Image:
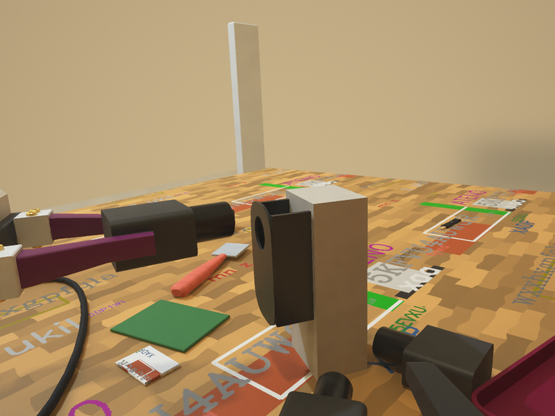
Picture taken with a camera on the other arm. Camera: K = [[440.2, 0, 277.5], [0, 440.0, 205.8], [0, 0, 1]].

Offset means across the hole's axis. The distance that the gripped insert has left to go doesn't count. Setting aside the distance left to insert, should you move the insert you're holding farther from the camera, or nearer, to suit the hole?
Farther
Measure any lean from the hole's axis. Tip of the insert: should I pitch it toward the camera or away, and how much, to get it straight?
Toward, 9°
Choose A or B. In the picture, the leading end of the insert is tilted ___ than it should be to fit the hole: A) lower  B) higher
B
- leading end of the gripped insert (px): (228, 218)
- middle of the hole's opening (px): (259, 233)
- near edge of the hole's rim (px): (264, 232)
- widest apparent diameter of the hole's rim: 34 px
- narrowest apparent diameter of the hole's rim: 9 px
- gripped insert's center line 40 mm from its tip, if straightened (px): (155, 228)
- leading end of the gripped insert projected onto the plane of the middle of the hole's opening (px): (262, 214)
